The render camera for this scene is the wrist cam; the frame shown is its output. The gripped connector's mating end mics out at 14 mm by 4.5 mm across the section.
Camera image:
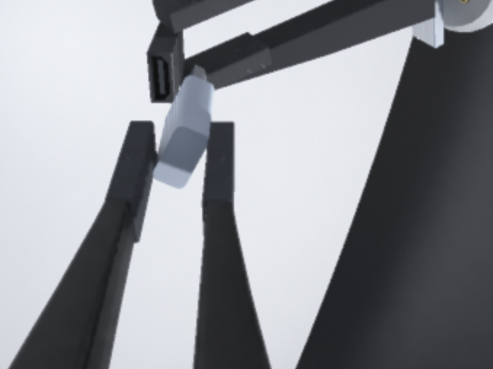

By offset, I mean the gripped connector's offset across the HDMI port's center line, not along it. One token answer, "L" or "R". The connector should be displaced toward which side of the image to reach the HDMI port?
L
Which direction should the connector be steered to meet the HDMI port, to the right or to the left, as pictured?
It should be steered to the left.
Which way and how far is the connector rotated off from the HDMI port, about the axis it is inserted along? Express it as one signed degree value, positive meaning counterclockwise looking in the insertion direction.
-26°
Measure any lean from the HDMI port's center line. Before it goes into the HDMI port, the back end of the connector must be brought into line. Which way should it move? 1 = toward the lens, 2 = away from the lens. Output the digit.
2
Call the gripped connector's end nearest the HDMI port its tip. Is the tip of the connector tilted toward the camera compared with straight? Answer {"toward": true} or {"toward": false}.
{"toward": false}
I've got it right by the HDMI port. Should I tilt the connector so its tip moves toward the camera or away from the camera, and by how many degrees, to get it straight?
Tip toward the camera, 3°
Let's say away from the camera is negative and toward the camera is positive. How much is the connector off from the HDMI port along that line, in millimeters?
+3.6 mm
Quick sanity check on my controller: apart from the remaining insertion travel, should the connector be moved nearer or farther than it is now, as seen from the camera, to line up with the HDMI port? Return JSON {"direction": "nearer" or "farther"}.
{"direction": "farther"}
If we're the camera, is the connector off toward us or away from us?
toward us
